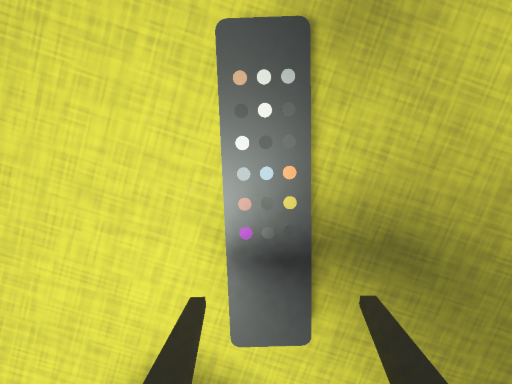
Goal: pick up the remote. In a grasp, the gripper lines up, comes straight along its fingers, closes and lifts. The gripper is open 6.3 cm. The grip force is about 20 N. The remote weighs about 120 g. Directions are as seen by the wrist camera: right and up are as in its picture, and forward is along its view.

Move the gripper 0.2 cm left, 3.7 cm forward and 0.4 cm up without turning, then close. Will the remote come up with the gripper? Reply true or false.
false

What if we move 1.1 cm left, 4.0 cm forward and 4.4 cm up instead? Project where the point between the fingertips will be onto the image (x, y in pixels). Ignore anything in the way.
[256, 192]
